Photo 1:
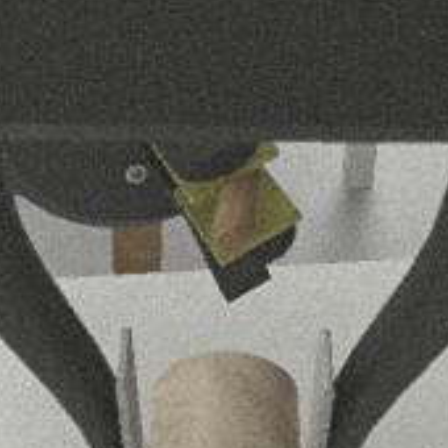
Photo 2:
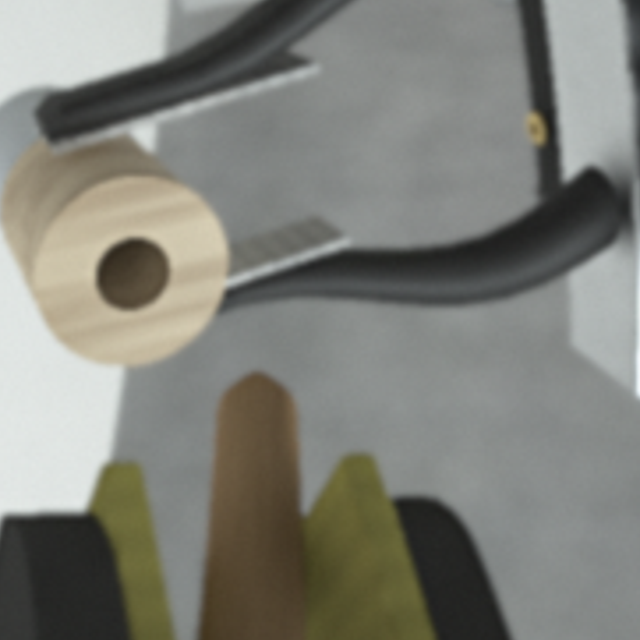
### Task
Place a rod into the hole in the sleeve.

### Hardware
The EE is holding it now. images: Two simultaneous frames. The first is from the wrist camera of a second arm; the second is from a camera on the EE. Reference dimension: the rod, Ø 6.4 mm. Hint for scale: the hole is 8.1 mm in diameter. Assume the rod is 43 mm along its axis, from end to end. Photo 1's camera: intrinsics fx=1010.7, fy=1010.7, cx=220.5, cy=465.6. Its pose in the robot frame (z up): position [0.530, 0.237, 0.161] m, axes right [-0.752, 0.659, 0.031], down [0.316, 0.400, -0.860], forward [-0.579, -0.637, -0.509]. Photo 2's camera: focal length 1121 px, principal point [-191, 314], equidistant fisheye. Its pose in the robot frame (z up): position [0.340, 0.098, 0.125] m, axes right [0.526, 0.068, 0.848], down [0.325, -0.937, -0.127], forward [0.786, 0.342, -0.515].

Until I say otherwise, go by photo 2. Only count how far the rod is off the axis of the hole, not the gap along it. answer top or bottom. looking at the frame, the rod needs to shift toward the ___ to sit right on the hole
bottom

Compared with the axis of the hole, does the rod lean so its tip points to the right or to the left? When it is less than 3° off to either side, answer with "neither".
right

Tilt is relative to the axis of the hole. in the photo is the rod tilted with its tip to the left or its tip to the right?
right

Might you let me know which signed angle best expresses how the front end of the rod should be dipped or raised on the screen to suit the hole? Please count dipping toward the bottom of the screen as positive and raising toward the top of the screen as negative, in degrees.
+3°

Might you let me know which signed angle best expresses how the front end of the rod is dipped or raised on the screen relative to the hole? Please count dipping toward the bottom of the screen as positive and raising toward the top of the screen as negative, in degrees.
-3°
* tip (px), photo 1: [230, 241]
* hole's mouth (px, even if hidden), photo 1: [225, 399]
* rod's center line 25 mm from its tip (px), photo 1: [240, 184]
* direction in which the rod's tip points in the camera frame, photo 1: [-0.08, 0.58, -0.81]
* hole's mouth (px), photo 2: [133, 274]
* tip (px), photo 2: [257, 390]
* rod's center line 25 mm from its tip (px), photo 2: [253, 583]
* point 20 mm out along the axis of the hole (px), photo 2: [192, 357]
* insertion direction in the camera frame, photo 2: [0.00, -0.39, 0.92]
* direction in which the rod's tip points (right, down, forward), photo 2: [0.35, -0.41, 0.84]
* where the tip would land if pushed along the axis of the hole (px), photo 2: [156, 262]
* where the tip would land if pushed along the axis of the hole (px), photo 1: [228, 387]

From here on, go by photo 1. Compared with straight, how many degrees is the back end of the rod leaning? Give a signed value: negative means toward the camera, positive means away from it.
+20°
